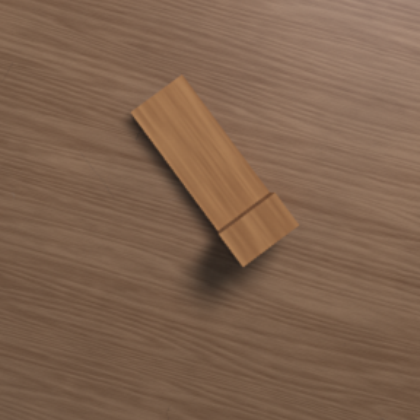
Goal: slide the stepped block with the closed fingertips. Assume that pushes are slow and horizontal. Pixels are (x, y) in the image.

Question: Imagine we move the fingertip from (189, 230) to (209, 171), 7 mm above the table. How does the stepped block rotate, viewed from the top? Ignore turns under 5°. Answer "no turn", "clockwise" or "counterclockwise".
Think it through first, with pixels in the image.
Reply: In the image, it goes mostly up.
The center of mass is at (230, 192).
The push's line passes left of the center of mass.
Pushing up, left of the center of mass, turns it clockwise.
Answer: clockwise
